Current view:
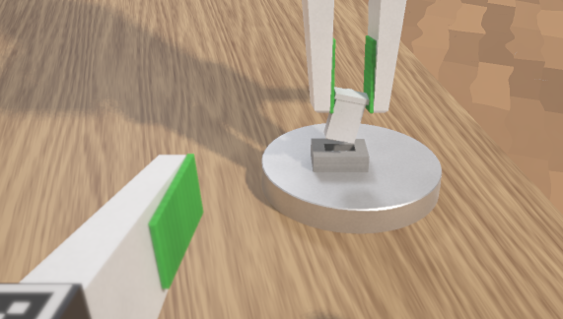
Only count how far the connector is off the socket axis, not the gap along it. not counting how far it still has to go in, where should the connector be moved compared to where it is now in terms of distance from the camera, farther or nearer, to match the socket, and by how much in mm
farther, 6 mm
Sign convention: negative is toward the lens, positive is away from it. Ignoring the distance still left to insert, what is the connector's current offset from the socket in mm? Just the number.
-6
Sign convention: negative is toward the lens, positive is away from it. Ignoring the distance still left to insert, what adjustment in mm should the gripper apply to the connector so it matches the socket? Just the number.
6
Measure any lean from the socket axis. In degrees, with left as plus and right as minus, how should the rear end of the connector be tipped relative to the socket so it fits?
+11°
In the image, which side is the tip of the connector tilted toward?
Left
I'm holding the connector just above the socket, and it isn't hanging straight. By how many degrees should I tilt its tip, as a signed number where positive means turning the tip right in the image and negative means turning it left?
11°
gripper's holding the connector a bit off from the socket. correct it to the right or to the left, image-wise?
to the right
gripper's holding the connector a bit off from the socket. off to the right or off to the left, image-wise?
to the left
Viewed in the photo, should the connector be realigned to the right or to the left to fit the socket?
Right
